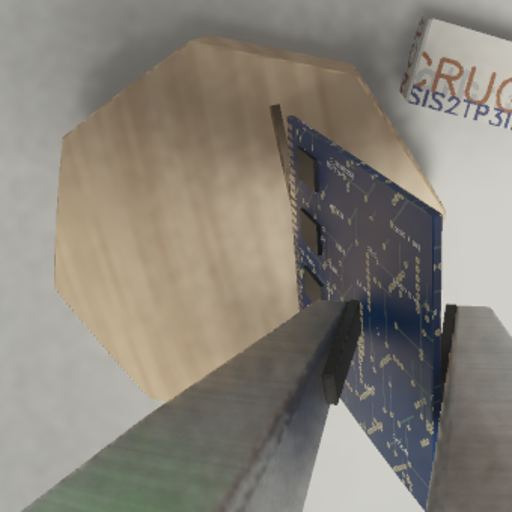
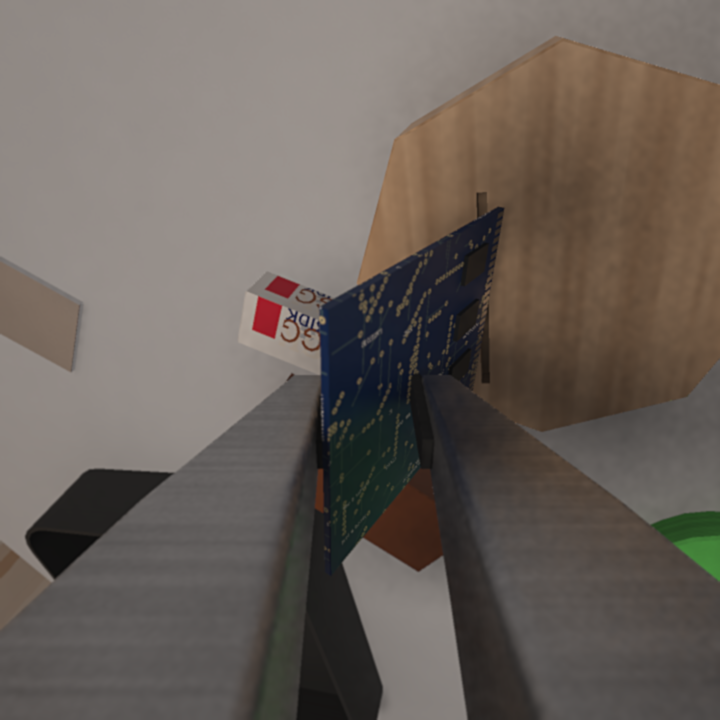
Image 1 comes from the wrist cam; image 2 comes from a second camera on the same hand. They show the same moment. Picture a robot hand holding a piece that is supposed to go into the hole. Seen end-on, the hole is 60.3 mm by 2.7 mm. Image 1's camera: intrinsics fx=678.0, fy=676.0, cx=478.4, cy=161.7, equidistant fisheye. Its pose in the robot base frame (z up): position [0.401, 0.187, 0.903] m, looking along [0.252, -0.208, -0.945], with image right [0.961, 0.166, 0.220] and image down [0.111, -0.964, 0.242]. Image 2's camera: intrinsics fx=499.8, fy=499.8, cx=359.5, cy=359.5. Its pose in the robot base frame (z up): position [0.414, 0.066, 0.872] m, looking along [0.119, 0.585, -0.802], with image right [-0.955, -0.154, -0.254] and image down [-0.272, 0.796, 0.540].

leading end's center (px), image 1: (296, 237)
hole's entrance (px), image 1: (299, 219)
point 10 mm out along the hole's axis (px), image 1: (298, 233)
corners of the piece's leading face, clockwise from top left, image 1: (286, 120), (293, 119), (307, 339), (302, 340)
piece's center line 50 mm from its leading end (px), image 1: (384, 336)
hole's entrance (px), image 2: (483, 298)
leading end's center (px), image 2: (482, 318)
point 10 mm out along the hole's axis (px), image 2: (481, 314)
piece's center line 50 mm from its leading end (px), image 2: (384, 410)
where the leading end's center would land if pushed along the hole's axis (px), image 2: (485, 297)
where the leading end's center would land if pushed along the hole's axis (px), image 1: (298, 220)
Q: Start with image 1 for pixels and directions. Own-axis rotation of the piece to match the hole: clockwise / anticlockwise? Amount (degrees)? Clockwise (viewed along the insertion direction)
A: anticlockwise, 9°
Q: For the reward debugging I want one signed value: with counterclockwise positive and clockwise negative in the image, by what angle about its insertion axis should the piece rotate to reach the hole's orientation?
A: 9°
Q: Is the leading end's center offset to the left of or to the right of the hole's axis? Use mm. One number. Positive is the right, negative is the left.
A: -0.3
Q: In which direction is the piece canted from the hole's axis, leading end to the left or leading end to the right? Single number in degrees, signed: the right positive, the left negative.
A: -20
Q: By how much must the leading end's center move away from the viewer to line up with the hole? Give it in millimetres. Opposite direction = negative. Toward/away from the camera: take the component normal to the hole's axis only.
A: -0.2
